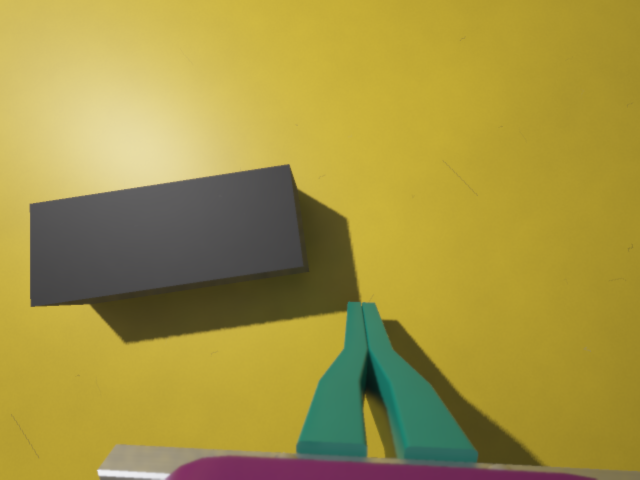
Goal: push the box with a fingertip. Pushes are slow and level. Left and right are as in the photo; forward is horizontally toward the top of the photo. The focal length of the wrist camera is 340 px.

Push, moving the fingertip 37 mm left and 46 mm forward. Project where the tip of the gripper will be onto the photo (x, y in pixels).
[260, 199]

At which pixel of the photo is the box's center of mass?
[180, 240]

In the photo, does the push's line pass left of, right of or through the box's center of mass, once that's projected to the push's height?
Right of it

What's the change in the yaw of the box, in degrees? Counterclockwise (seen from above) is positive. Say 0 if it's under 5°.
26
